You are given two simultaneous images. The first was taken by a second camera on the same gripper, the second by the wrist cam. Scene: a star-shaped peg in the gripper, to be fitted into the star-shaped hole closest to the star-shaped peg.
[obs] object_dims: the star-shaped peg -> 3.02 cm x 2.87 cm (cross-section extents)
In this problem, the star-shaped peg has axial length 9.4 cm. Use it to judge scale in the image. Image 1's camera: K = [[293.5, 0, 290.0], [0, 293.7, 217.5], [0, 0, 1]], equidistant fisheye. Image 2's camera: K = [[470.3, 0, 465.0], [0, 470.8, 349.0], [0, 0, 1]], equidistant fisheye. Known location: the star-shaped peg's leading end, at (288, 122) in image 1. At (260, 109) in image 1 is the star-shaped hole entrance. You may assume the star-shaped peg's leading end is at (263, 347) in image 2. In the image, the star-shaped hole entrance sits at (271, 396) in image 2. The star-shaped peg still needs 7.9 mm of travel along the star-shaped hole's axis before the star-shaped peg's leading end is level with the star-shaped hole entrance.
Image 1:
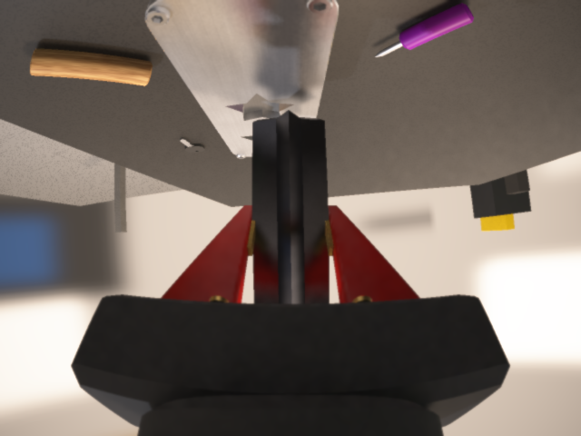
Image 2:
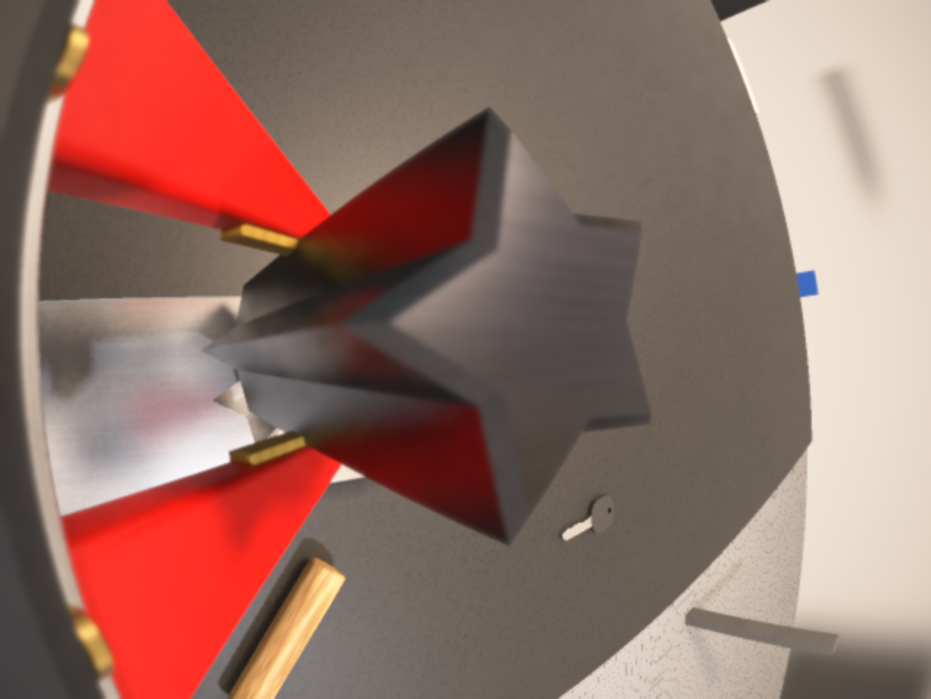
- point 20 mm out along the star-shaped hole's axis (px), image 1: (259, 151)
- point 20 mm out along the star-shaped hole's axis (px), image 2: (291, 404)
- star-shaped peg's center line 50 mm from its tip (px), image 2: (333, 340)
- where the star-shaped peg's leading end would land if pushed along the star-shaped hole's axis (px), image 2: (257, 347)
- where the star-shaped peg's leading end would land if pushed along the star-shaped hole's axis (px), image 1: (288, 106)
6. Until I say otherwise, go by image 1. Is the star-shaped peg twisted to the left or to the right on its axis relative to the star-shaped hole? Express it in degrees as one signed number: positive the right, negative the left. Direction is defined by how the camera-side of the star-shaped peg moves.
0
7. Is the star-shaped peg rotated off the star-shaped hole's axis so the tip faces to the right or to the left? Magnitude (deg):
left, 1 deg
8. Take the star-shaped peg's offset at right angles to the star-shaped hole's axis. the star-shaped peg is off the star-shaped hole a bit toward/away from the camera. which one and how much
toward, 4 mm
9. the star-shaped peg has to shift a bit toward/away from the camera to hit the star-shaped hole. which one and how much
away, 4 mm
